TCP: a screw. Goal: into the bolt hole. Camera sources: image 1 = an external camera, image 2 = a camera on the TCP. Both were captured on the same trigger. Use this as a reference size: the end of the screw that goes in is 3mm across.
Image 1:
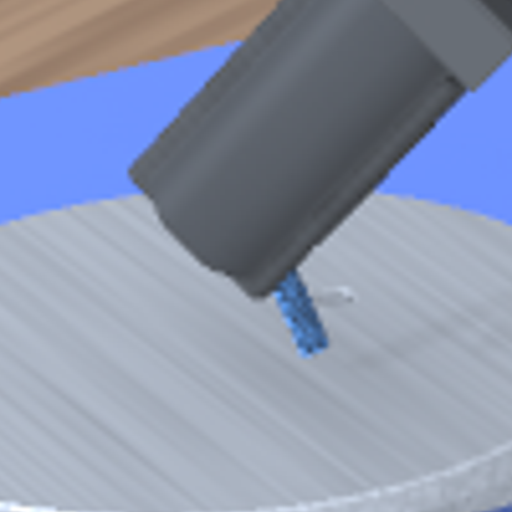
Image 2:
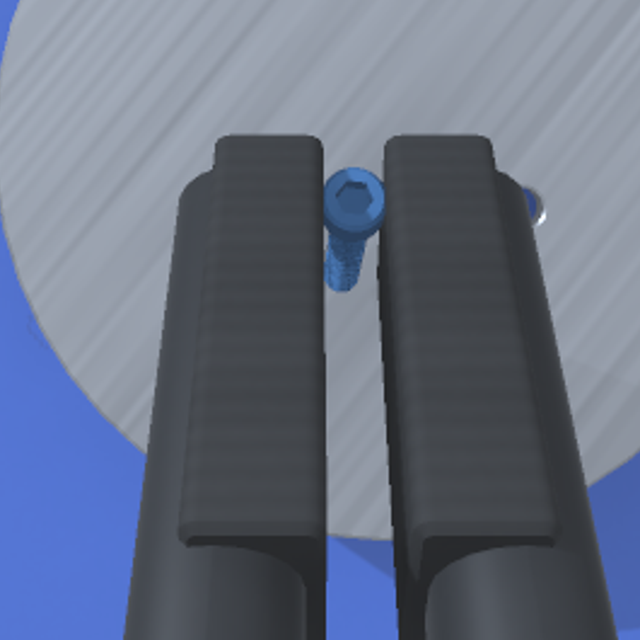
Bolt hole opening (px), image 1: (334, 298)
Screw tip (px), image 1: (316, 350)
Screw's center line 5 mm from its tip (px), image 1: (292, 297)
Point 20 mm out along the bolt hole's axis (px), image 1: (318, 85)
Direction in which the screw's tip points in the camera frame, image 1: [0.37, 0.85, 0.38]
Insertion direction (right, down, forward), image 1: [0.02, 0.85, 0.53]
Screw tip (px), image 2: (341, 276)
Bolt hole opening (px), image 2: (523, 208)
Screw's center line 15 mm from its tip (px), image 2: (350, 222)
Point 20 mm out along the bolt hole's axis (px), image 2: (581, 224)
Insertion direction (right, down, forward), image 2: [-0.01, 0.06, 1.00]
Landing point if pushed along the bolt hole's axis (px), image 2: (339, 272)
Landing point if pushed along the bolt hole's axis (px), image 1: (318, 379)
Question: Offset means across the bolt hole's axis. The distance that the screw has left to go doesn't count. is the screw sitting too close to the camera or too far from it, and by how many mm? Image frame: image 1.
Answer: too close to the camera, 17.2 mm
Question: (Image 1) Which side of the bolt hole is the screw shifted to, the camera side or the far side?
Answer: The camera side, 17.2 mm.
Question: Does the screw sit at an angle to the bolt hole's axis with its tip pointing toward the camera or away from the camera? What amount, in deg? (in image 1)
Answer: 10° toward
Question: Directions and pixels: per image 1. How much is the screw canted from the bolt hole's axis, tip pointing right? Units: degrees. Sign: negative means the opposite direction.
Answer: 19
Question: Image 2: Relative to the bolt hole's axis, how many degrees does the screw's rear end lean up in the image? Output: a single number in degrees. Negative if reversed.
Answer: 22
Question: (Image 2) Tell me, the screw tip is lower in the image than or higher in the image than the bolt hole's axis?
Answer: Lower
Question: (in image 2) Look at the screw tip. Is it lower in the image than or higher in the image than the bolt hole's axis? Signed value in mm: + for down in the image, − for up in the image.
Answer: 5.6
